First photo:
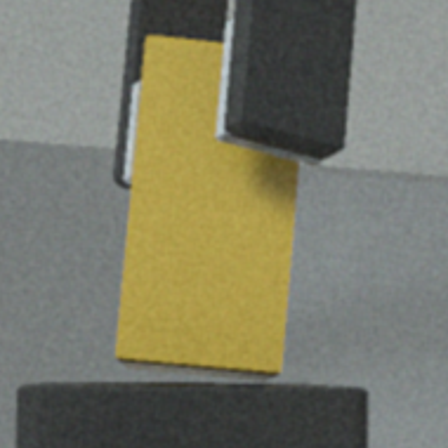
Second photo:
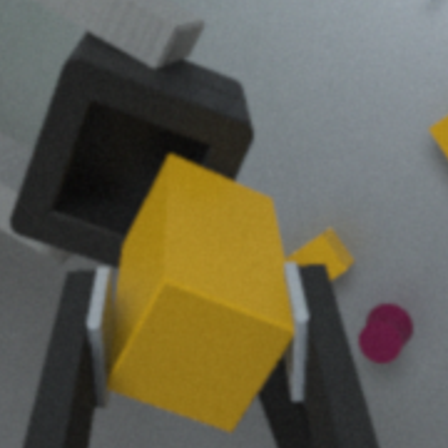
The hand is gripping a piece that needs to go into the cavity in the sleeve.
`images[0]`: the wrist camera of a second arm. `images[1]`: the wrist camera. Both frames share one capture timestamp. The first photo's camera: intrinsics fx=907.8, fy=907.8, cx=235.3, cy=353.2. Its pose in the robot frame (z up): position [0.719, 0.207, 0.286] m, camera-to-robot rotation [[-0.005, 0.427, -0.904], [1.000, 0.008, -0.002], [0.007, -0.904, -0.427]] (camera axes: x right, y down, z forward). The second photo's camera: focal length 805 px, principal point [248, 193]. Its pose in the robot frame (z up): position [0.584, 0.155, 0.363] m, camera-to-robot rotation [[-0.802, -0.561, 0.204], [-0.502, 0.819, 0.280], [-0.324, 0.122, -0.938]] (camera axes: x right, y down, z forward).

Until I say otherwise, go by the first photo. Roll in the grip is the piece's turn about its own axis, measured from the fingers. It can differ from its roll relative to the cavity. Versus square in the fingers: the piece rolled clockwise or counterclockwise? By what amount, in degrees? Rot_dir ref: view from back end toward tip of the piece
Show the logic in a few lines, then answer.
Across its tip, its midline runs from [124, 365] to [269, 378]
Square in the fingers, that would run from [130, 364] to [259, 379]
So it's rolled about 27° clockwise
Final answer: Clockwise, 27°
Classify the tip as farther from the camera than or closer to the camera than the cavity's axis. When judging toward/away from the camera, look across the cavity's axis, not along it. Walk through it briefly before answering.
The first photo: tip at [197, 372], cavity at [185, 384]
The second photo: tip at [197, 220], cavity at [130, 180]
Let g be the gap along the axis, d the offset away from the first photo's camera, and s the offset to the right in the first photo
s ≈ 1.3 mm
In the first photo it looks 1.5 mm out along the axis: 1.0 g + 0.01 d = 1.5
In the second photo it looks 12.5 mm across the axis (right is positive): 0.97 d - 0.24 s = 12.5
Solving: g = 1.4 mm, d = 13.2 mm
Final answer: Farther
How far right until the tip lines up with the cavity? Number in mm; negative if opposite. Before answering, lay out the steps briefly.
Tip at [197, 372], cavity at [185, 384]
Gap along the axis ≈ 1.3 mm
Pushed straight in, it lands at [196, 382]
Its miss has a component of 11.1 px right
Scale that way ≈ 8.48 px/mm
Offset = 11.1 / 8.48 = 1.3 mm
Final answer: -1.3
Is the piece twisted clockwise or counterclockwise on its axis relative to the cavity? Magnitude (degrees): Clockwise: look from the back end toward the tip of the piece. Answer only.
Clockwise, 4°
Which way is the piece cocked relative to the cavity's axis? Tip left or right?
Left
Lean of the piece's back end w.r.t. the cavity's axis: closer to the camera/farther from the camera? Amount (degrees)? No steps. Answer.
Farther, 3°
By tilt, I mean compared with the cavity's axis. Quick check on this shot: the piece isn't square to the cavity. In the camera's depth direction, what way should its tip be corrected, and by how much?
Away from the camera, 3°
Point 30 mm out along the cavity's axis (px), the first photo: [188, 114]
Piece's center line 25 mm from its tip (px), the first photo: [214, 176]
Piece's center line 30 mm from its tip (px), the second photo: [199, 322]
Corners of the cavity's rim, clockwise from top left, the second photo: [92, 103], [209, 147], [165, 251], [52, 212]
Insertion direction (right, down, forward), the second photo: [-0.07, -0.36, 0.93]
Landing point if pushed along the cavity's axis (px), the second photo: [196, 217]
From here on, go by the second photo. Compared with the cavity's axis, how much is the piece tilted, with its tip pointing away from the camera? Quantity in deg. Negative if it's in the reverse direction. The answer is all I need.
-5
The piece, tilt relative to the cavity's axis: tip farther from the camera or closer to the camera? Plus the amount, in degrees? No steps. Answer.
Closer, 5°
